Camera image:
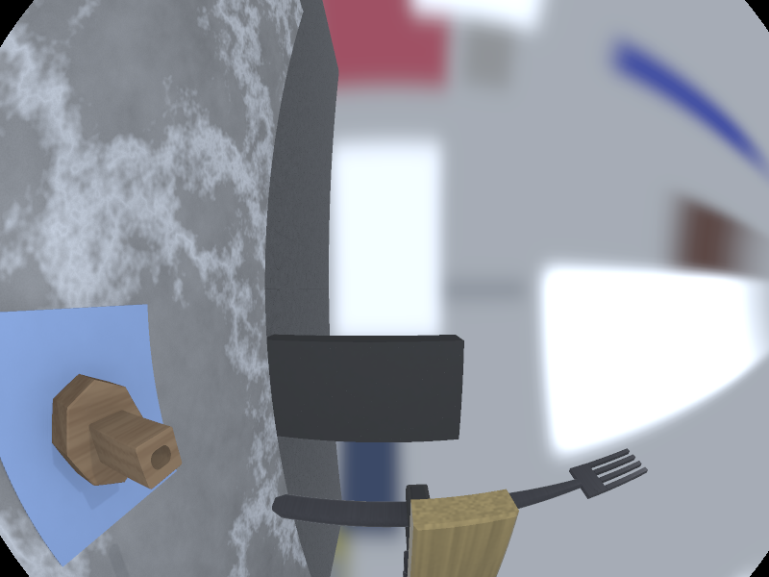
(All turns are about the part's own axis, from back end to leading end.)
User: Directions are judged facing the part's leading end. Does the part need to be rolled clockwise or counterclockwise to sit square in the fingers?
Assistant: counterclockwise
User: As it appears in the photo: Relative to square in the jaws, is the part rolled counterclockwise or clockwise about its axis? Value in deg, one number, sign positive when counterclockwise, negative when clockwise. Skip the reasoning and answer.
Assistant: 11
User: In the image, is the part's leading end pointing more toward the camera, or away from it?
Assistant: away
